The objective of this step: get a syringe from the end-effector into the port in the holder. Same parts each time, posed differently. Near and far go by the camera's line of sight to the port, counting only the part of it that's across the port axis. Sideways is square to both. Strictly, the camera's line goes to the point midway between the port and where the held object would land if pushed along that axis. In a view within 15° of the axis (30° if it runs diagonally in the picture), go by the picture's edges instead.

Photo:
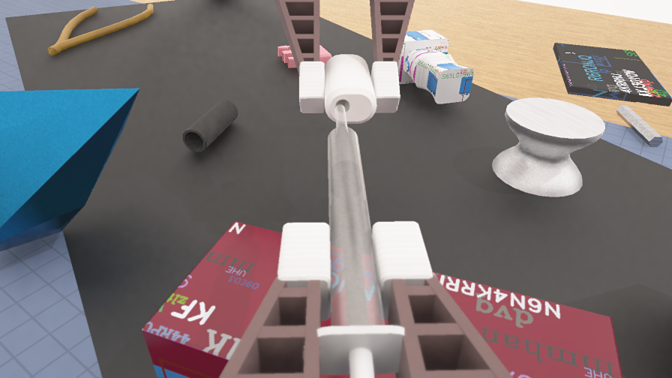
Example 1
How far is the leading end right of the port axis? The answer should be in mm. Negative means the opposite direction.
-1

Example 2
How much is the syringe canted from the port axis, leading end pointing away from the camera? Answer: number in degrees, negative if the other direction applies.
1

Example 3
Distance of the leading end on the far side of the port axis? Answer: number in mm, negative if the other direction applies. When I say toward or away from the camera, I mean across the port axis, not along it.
-3
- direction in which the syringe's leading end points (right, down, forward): [-0.02, -0.54, 0.84]

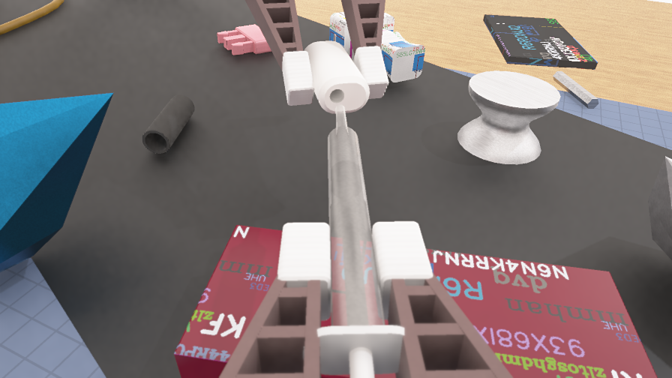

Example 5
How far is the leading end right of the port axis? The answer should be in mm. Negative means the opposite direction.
-1

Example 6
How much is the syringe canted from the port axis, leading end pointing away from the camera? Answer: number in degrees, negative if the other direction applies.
8

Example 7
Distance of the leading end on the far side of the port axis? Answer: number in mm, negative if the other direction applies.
1
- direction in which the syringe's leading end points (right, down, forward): [-0.02, -0.54, 0.84]

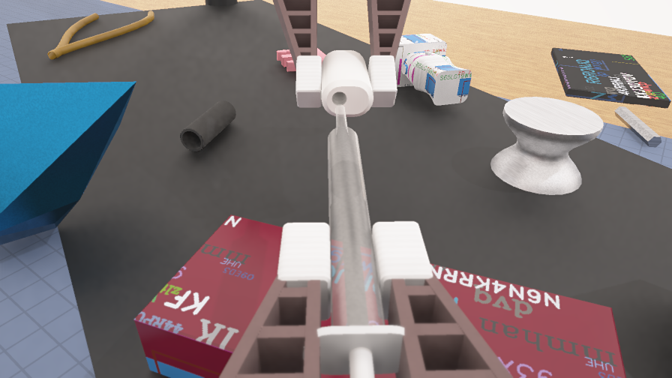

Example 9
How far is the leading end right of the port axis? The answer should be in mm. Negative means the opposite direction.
0

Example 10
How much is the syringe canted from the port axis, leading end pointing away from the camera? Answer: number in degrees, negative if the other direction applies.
0

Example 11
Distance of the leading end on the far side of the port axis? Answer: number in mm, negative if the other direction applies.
0
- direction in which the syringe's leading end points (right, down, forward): [-0.02, -0.54, 0.84]

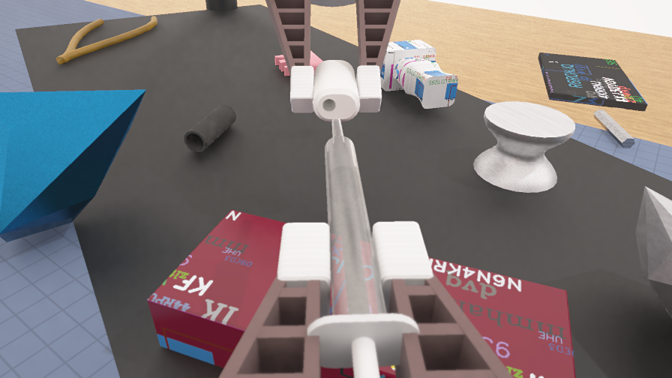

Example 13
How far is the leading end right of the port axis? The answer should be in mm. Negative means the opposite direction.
2

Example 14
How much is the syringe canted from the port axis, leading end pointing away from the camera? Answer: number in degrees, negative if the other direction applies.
4

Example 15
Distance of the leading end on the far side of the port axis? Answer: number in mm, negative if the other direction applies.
-4
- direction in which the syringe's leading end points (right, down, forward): [-0.04, -0.48, 0.88]

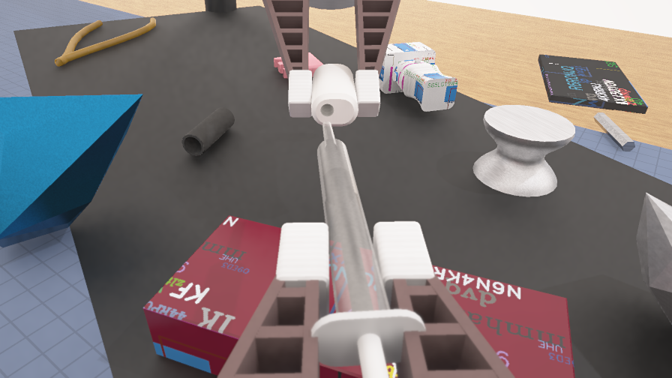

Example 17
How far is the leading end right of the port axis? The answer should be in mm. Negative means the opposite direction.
0

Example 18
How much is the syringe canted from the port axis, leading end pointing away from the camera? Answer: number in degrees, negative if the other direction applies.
5

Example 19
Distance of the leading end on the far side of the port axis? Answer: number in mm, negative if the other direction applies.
-4
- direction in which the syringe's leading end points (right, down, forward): [-0.08, -0.46, 0.88]

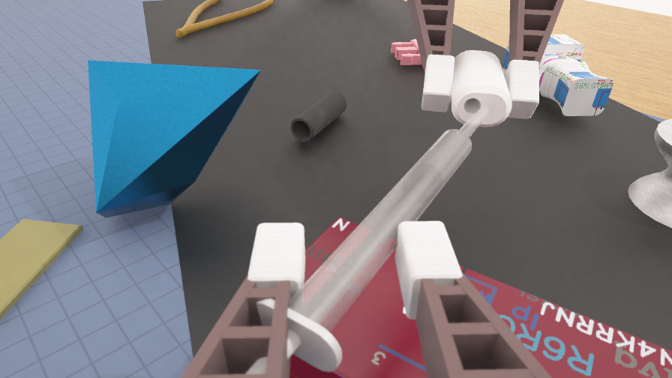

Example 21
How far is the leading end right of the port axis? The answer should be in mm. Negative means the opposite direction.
3
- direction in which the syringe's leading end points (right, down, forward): [0.54, -0.50, 0.67]

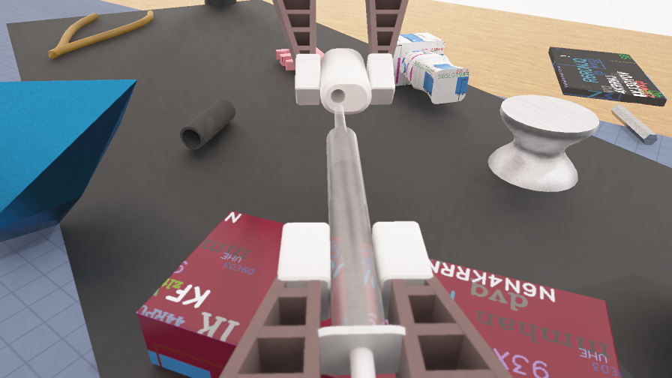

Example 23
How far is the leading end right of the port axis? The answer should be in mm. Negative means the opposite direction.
0

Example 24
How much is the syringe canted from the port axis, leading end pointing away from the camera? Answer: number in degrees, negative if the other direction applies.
0

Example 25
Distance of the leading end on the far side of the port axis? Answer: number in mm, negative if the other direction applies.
0
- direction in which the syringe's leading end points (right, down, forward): [-0.03, -0.54, 0.84]

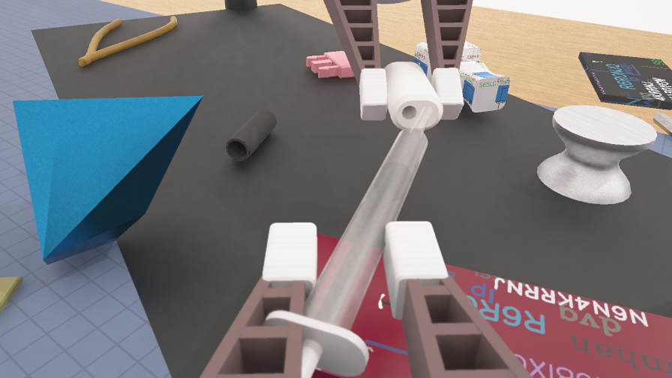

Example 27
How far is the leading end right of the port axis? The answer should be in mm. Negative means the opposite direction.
6

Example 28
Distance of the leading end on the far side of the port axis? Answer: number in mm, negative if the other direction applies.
-3
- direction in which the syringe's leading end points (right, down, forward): [0.34, -0.52, 0.78]
